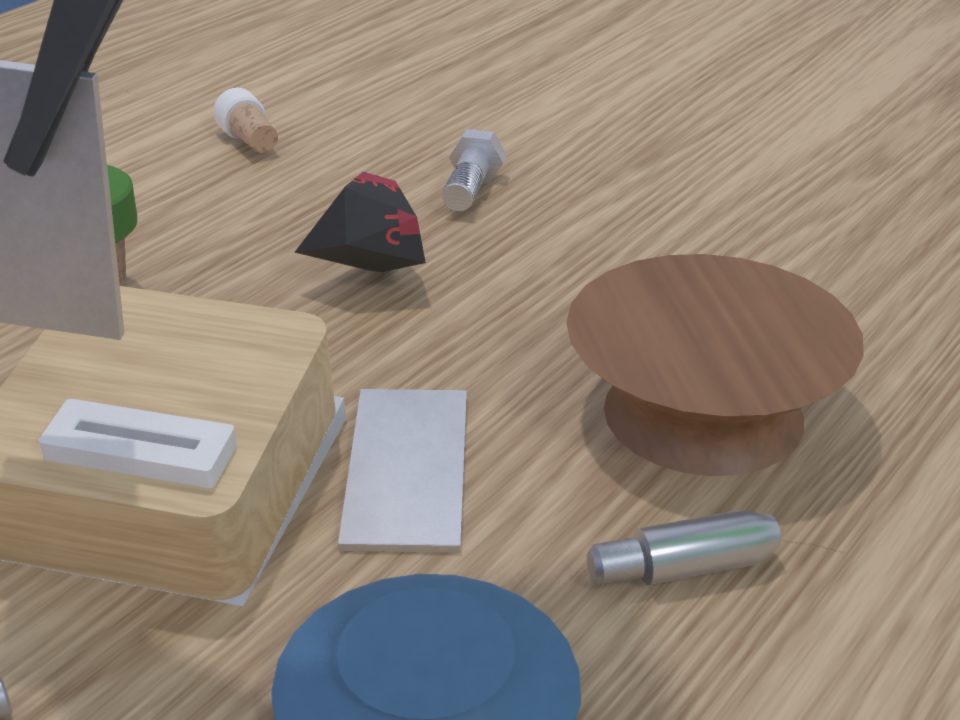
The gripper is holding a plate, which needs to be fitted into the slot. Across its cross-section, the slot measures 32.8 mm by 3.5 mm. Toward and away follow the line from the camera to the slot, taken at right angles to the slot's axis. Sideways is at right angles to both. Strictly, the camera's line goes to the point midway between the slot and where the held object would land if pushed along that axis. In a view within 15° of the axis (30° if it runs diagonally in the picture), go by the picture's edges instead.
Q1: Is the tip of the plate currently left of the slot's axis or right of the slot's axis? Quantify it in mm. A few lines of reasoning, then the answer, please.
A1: Tip at (58, 327), slot at (136, 433)
Gap along the axis ≈ 26.7 mm
Pushed straight in, it lands at (80, 408)
Its miss has a component of 48.3 px left
Scale that way ≈ 4.09 px/mm
Offset = 48.3 / 4.09 = 11.8 mm
Final answer: 11.8 mm left

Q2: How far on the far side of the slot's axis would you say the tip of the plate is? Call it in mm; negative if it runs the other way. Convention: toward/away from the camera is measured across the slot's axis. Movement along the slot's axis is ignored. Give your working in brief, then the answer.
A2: Tip at (58, 327), slot at (136, 433)
Gap along the axis ≈ 26.7 mm
Pushed straight in, it lands at (80, 408)
Its miss has a component of 37.8 px farther from the camera
Scale that way ≈ 2.58 px/mm
Offset = 37.8 / 2.58 = 14.7 mm
Final answer: 14.7

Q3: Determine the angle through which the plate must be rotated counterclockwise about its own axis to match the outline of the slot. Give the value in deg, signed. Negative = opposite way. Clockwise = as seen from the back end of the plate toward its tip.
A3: -6

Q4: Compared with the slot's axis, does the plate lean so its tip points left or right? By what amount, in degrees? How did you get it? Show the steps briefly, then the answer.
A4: Tip at (58, 327)
50 mm back along its center line: (32, 148)
If it were straight, that would be at (10, 151)
The difference has a component of 22.8 px right
At about 4.7 px/mm, that's 22.8 / 4.7 = 4.9 mm
Its back end leans asin(4.9 / 50) = 6° that way, so its tip points left
Final answer: 6° left

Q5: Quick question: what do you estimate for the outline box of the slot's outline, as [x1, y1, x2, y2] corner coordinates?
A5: [73, 419, 200, 448]

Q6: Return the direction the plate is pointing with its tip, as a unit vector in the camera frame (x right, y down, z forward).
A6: [-0.07, 0.78, 0.62]

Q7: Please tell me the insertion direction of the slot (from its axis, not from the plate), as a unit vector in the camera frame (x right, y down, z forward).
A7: [0.02, 0.76, 0.65]

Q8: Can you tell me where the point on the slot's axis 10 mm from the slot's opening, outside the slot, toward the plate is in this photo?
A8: (129, 404)

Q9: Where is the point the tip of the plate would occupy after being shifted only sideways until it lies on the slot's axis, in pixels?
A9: (116, 352)
